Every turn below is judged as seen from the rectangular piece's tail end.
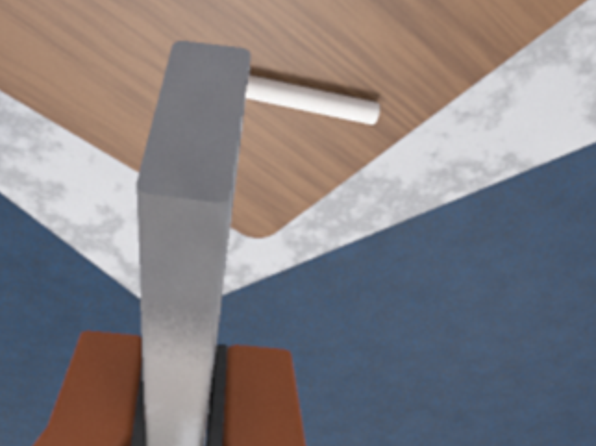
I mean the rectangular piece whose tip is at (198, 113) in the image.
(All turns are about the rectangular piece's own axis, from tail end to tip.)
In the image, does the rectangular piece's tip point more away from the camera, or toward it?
toward
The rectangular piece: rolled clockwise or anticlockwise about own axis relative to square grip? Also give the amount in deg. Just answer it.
anticlockwise, 4 degrees
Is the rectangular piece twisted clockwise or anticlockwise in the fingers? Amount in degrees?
anticlockwise, 4 degrees
